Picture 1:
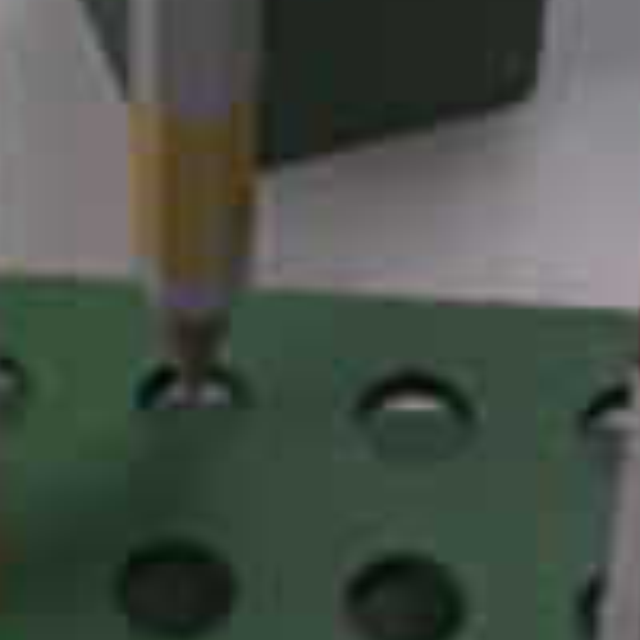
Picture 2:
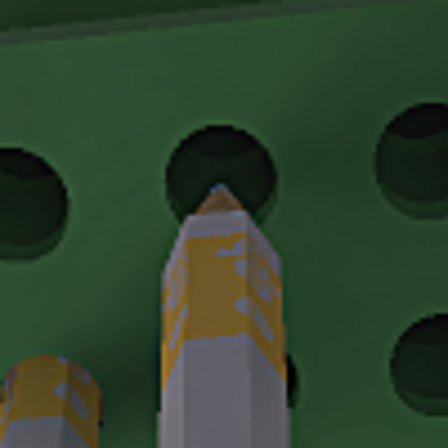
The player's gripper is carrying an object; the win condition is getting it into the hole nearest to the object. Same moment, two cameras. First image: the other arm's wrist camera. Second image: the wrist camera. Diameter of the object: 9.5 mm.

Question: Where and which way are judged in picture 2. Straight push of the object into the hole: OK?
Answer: Yes. It's lined up and straight, so guide it straight in.
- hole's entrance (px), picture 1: [193, 406]
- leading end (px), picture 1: [193, 398]
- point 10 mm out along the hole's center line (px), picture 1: [193, 331]
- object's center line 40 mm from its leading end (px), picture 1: [194, 75]
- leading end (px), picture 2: [221, 188]
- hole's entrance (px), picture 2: [221, 184]
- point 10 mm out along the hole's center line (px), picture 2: [221, 229]
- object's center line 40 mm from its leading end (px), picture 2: [223, 393]
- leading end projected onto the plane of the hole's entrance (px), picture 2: [221, 184]
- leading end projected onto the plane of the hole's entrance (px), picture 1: [193, 406]
